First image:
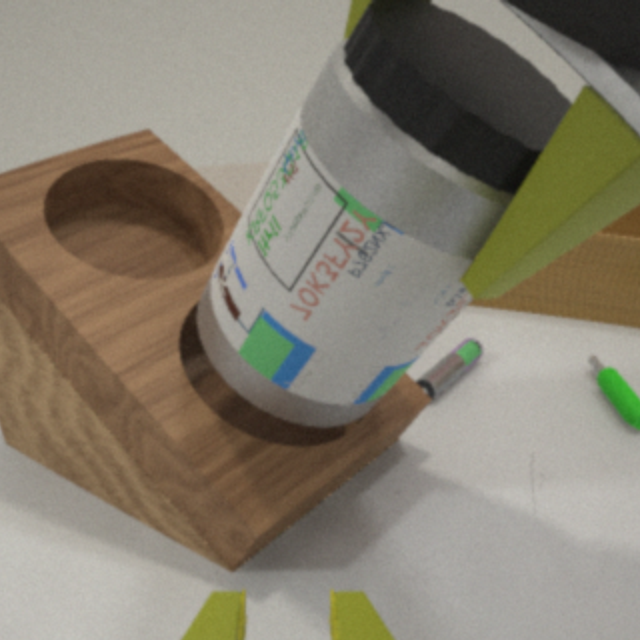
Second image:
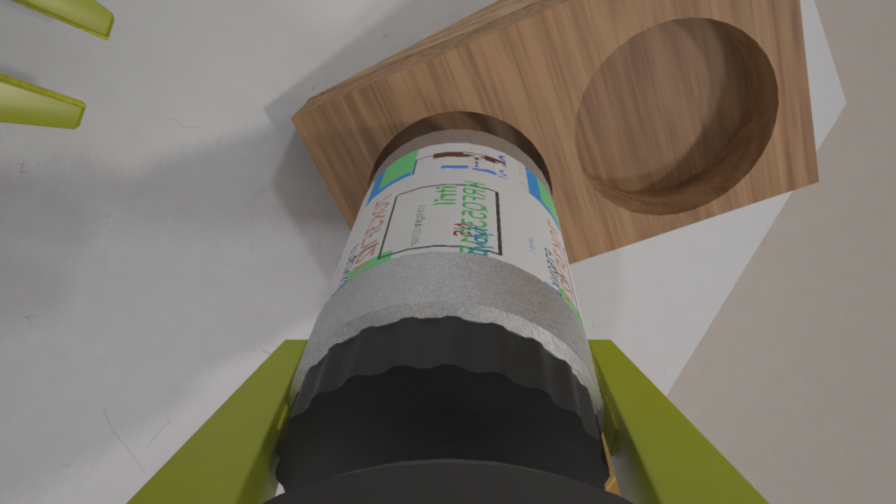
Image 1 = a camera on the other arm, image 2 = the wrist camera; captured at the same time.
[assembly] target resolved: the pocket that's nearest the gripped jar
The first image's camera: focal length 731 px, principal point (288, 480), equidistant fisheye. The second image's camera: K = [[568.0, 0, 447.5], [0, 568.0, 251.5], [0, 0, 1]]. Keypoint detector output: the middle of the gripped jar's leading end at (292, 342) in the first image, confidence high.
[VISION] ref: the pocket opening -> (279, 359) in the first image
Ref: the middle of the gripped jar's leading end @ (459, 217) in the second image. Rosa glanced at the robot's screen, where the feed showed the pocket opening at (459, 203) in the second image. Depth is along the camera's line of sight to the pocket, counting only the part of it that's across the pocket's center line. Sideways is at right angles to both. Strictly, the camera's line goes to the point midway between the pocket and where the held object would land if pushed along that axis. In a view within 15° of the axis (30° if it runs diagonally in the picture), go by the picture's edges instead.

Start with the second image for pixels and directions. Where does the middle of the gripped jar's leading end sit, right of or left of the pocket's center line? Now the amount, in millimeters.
left, 0.3 mm

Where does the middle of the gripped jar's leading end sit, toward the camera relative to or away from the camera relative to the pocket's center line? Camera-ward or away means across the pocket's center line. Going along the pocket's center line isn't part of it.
away

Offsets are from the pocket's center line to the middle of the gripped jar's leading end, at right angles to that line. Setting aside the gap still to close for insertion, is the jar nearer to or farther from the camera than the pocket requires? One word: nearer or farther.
farther

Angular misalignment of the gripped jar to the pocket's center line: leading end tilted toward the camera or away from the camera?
toward

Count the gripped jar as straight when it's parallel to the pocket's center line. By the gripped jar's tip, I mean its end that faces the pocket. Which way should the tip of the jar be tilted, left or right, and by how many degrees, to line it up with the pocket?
Left, 2 degrees

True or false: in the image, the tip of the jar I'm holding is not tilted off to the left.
True

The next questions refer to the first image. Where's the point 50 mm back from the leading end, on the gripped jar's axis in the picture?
(372, 229)

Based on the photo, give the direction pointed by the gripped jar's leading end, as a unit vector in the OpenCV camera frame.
[-0.41, 0.46, 0.79]

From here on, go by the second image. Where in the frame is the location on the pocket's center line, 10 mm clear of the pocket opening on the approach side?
(459, 215)

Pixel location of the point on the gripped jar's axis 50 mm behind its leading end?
(452, 307)

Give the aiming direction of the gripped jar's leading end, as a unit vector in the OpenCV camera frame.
[0.05, -0.52, 0.85]

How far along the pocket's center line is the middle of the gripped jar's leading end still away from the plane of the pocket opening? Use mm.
8.5 mm

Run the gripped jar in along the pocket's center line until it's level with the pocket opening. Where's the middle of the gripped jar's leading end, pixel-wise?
(458, 207)

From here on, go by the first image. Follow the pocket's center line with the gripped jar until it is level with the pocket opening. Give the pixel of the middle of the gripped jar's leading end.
(283, 359)
